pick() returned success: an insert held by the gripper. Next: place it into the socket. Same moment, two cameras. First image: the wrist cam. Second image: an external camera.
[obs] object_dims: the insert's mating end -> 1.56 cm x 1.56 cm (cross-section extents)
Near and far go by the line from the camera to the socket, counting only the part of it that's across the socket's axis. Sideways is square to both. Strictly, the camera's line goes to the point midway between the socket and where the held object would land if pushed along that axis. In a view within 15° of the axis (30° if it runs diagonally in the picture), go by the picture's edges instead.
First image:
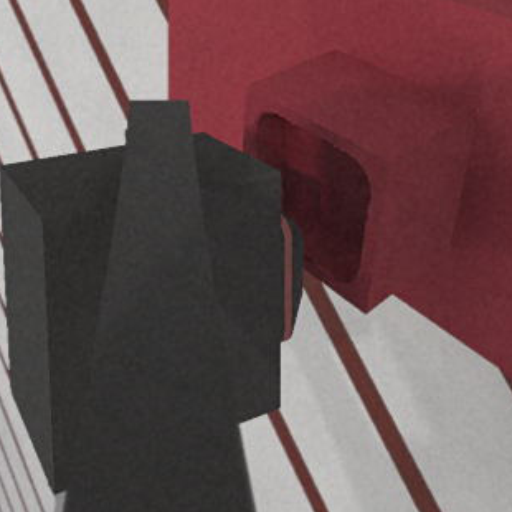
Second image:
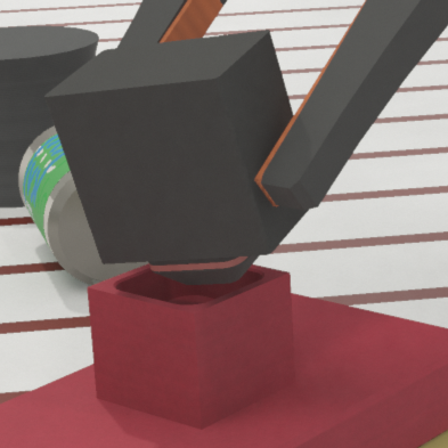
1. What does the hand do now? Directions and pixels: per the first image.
Swing the insert's back end 13° down in the image and 3° closer to the camera, pivoting on its tip. Turn it 14° clockwise, as seen from its back end. Shift the insert 4.1 mm up in the image and 5.9 mm closer to the camera. Then slide it straight in.

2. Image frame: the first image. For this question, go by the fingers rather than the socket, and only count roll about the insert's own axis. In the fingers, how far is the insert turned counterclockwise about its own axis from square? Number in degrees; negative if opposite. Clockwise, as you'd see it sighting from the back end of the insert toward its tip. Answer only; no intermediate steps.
15
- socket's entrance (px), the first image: [303, 195]
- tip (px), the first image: [280, 249]
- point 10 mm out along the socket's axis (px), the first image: [245, 228]
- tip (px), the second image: [222, 269]
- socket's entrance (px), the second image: [189, 279]
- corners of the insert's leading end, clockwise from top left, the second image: [208, 255], [262, 252], [236, 283], [181, 285]
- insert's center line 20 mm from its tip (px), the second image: [183, 146]
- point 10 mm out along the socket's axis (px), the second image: [184, 216]
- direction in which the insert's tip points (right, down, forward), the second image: [0.25, 0.88, 0.41]
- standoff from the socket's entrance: 3.1 mm
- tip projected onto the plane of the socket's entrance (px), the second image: [223, 288]
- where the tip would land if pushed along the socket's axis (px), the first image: [296, 239]
